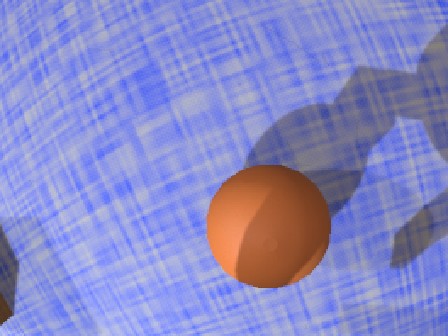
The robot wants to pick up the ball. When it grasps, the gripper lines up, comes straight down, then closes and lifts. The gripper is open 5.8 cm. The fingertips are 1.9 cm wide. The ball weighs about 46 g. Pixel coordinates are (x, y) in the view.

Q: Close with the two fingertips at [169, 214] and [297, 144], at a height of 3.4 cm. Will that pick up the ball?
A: No.
